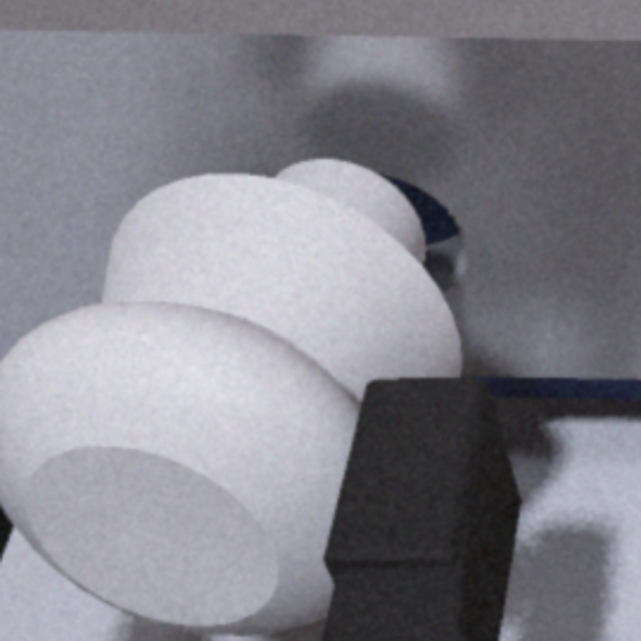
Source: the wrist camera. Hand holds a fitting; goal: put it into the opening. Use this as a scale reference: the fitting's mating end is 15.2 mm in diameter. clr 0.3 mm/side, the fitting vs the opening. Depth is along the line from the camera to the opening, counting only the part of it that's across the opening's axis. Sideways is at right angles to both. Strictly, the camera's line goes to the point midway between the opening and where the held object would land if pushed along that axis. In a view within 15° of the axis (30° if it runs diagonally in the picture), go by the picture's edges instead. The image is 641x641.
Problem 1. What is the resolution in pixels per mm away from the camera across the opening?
7.2

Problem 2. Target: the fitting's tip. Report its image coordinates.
[347, 225]

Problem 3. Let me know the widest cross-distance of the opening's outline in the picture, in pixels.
168 px

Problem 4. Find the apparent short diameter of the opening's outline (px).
112 px

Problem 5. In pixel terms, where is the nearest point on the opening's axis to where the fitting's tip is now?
[364, 284]

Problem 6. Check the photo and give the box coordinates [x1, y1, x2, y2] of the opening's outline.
[298, 178, 460, 296]

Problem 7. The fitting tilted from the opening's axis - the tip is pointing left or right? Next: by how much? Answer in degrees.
right, 8°

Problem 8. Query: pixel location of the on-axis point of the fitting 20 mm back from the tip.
[263, 361]

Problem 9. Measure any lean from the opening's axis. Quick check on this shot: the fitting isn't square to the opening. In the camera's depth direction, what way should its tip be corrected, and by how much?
Toward the camera, 3°

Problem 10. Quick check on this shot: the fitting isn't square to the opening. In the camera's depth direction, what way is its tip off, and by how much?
Away from the camera, 3°

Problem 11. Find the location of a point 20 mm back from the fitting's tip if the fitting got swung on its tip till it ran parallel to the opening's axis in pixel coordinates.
[291, 381]

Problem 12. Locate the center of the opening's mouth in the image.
[380, 239]

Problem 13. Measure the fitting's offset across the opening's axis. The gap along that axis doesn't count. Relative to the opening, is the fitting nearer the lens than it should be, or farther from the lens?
Nearer

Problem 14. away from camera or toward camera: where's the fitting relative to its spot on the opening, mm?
toward camera, 6.9 mm
